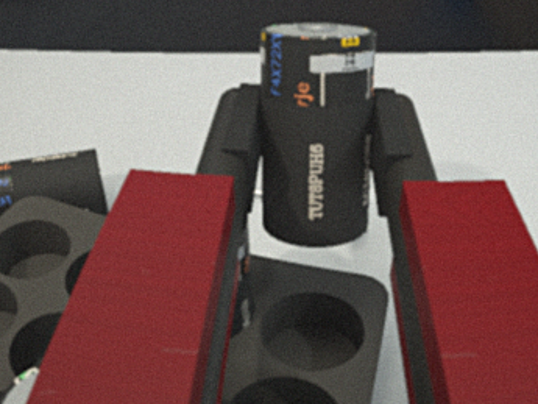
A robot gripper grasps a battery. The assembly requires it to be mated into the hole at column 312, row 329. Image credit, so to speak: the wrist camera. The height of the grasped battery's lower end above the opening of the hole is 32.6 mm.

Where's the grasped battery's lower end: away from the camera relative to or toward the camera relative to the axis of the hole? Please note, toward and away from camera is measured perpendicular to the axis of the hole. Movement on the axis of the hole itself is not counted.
away

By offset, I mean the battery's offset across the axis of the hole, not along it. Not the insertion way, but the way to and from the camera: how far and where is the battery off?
17.0 mm too far from the camera

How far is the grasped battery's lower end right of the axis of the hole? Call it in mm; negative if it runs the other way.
-0.5

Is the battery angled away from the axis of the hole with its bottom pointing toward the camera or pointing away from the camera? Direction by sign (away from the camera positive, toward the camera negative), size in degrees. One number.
-15

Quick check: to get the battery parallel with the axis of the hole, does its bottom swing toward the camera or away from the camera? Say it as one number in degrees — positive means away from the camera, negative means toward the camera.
15

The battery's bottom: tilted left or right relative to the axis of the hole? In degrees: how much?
right, 2 deg

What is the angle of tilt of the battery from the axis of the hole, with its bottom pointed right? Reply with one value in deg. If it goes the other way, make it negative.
2

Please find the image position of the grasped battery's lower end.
(315, 224)

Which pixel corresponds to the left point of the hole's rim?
(260, 326)

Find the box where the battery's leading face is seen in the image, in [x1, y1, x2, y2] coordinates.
[262, 203, 368, 248]

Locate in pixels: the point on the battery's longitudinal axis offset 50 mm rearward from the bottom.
(317, 67)

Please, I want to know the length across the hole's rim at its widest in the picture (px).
105 px

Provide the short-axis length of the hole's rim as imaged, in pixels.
79 px

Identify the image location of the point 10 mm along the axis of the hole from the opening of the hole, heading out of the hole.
(313, 310)

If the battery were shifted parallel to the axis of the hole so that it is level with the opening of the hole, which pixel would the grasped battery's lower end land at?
(312, 291)

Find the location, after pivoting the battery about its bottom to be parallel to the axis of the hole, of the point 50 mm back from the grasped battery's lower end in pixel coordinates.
(321, 83)
